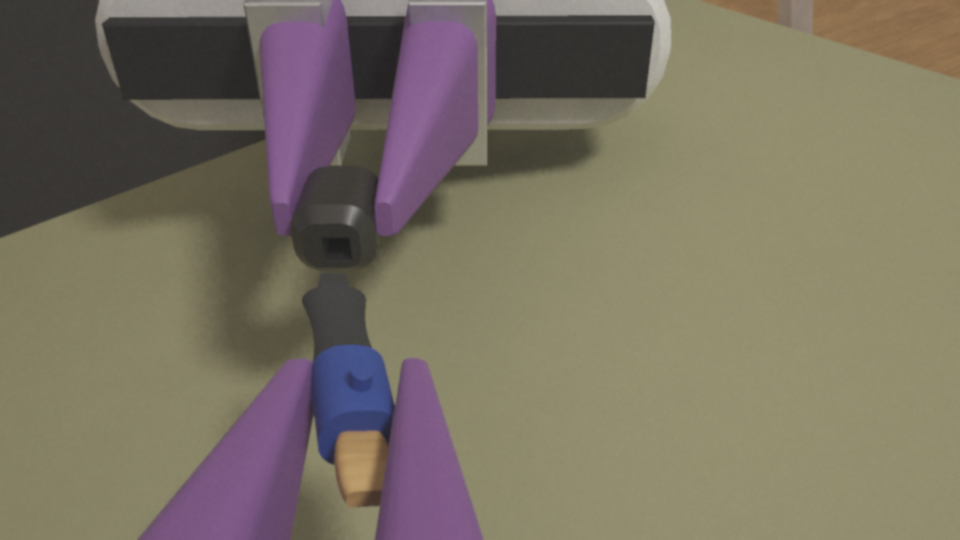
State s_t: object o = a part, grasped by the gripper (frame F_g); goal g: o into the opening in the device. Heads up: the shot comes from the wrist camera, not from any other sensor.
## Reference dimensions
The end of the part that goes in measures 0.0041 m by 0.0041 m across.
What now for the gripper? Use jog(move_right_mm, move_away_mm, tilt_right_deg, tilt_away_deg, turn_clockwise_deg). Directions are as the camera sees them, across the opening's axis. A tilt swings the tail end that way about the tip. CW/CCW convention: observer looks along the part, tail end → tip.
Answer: jog(-0.2, 1.3, -14, 6, -13)
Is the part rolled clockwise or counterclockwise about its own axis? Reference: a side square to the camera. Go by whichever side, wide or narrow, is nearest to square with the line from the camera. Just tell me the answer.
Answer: Clockwise
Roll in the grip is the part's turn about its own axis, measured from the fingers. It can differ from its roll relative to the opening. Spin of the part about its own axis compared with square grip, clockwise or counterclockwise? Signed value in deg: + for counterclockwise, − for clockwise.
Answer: -13
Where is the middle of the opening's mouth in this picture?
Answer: (336, 249)
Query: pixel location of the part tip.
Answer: (330, 278)
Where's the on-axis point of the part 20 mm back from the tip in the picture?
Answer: (344, 358)
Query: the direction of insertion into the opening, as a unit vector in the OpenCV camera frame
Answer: [0.00, -0.58, 0.81]
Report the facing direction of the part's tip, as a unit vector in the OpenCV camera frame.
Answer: [-0.25, -0.55, 0.80]
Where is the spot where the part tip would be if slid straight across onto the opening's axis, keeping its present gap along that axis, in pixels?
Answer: (327, 284)
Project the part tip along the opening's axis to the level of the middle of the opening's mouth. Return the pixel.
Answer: (339, 243)
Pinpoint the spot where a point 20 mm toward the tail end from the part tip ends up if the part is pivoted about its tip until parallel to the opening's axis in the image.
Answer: (308, 363)
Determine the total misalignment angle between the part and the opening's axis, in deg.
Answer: 15
